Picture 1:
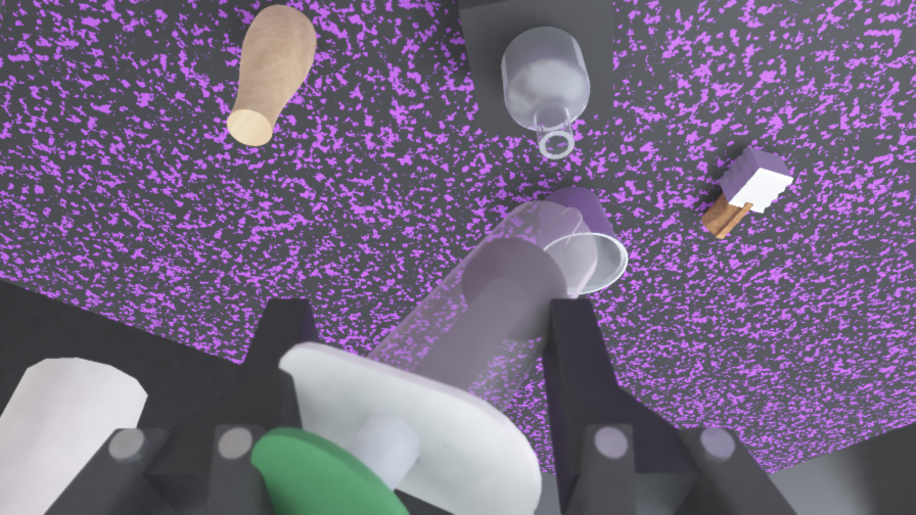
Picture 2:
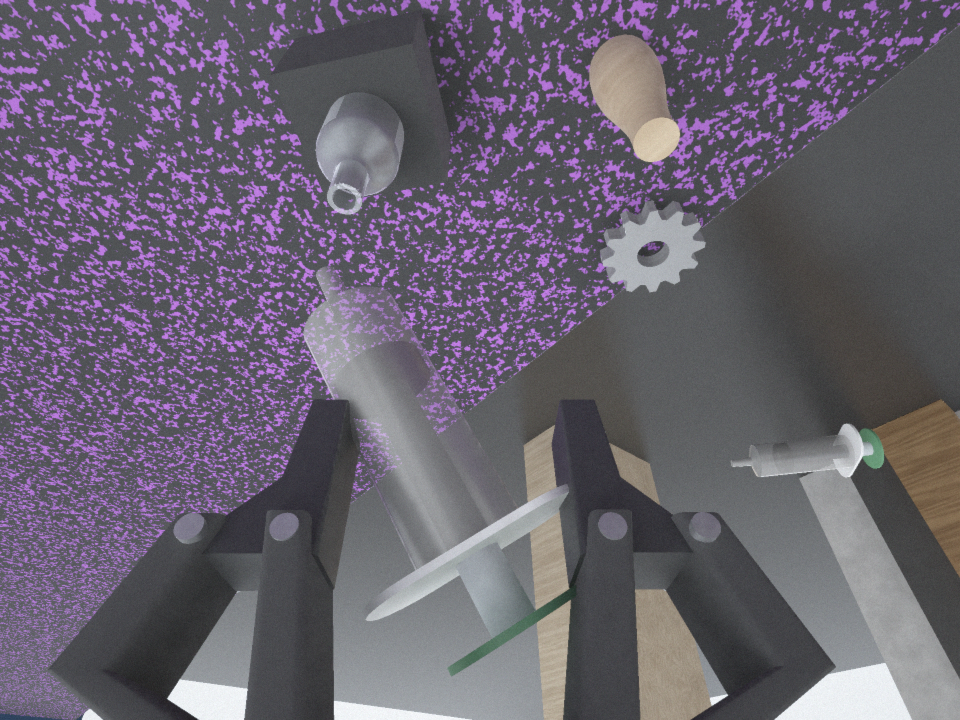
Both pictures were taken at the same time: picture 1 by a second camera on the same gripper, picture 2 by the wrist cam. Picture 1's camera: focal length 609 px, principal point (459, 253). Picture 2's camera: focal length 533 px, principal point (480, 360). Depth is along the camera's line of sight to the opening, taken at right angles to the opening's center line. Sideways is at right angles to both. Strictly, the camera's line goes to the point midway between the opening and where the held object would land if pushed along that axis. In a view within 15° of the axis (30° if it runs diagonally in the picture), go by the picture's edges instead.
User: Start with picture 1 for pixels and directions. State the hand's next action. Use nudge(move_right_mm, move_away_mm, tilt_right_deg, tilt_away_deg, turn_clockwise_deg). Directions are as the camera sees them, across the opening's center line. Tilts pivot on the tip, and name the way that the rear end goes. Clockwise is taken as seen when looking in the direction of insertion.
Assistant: nudge(-0.6, 2.1, 24, 22, 0)
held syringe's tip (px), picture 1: (572, 216)
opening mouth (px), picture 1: (556, 145)
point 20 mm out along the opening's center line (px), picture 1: (565, 193)
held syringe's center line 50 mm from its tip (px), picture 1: (476, 335)
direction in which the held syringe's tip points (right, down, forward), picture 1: [0.48, -0.47, 0.74]
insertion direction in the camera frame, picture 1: [-0.01, -0.73, 0.68]
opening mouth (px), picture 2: (344, 199)
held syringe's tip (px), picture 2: (325, 273)
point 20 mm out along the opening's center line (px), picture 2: (331, 240)
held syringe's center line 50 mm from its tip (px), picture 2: (415, 440)
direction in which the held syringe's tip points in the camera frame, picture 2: [-0.49, -0.77, 0.41]
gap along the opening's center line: 30.8 mm
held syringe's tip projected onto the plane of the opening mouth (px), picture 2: (345, 206)
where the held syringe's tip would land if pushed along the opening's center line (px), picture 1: (557, 138)
